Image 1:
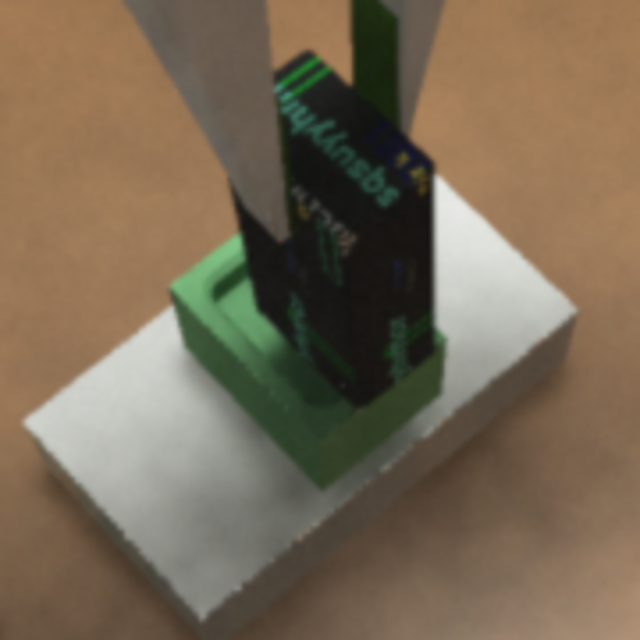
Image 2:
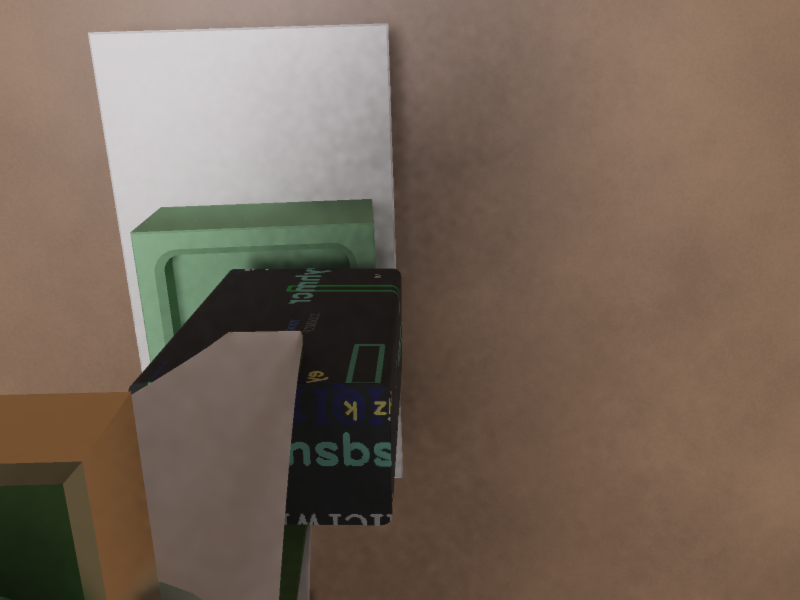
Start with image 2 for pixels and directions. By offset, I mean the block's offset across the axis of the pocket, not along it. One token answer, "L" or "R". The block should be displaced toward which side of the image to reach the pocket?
L
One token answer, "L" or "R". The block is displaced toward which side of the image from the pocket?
R
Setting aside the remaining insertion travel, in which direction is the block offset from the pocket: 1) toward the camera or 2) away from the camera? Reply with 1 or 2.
1
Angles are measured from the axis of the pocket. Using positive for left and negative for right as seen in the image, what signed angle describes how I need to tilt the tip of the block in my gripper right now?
5°
